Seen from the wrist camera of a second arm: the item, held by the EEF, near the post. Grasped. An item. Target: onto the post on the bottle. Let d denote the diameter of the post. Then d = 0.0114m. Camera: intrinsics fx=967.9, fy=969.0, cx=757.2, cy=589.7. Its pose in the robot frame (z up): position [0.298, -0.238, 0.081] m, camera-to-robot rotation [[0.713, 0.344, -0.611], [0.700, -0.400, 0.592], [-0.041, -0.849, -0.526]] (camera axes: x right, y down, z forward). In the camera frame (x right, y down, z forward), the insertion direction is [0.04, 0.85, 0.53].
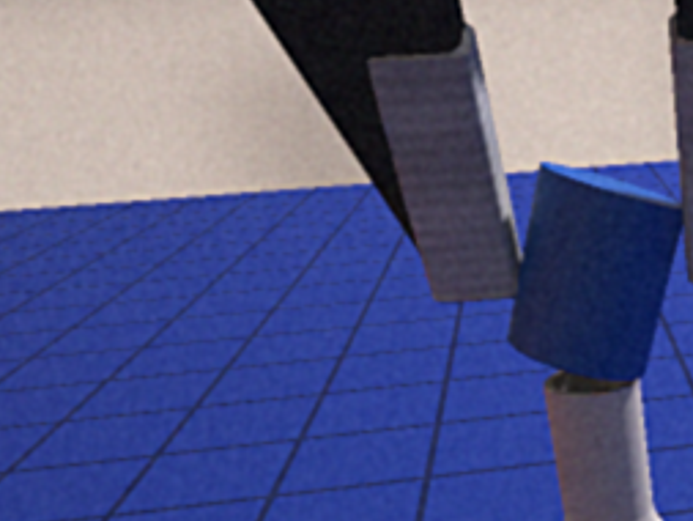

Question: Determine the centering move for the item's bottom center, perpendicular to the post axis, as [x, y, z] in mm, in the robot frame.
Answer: [-1.1, 2.3, 0.0]
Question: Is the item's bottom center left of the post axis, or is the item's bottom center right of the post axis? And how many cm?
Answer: left, 0.13 cm
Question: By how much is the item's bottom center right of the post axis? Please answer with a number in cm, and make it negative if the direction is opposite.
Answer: -0.13
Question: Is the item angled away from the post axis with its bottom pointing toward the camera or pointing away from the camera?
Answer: toward
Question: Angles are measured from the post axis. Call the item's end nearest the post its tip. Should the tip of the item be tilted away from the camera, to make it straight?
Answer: Yes
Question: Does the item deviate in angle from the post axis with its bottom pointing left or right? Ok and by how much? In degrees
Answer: left, 20°
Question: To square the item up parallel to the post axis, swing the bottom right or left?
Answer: right
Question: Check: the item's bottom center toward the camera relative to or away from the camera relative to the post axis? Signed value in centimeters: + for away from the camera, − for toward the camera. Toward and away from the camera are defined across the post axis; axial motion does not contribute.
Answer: -0.22
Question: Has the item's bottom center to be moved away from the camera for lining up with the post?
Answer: yes
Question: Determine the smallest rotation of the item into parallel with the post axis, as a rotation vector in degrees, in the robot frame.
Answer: [18, -9, 0]
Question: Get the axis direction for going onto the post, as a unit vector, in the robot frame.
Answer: [0.00, 0.00, -1.00]
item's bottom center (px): (576, 357)
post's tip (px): (590, 378)
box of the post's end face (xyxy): [542, 362, 638, 395]
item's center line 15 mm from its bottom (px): (605, 225)
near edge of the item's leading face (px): (580, 376)
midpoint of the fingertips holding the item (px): (605, 274)
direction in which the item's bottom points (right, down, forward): [-0.29, 0.87, 0.40]
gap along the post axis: 0.35 cm
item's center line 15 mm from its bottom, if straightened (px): (557, 221)
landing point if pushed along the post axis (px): (581, 385)
